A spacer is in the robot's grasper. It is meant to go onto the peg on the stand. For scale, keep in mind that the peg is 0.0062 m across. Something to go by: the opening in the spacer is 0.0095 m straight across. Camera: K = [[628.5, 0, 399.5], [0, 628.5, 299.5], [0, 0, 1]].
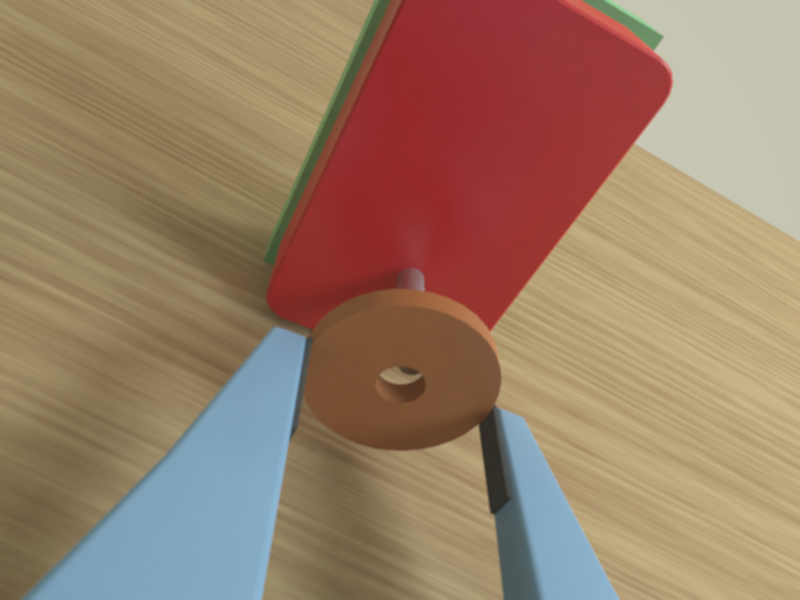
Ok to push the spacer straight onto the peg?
Not yet. Shift the spacer 2 mm right. Then slide it straight on.
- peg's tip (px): (412, 365)
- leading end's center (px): (400, 366)
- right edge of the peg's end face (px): (426, 365)
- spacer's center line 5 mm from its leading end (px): (400, 384)
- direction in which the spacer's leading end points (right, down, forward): [0.00, -0.60, 0.80]
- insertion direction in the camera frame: [0.00, -0.60, 0.80]
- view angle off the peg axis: 43°
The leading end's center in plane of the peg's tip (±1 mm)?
yes
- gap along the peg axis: 0 mm
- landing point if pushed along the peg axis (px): (400, 365)
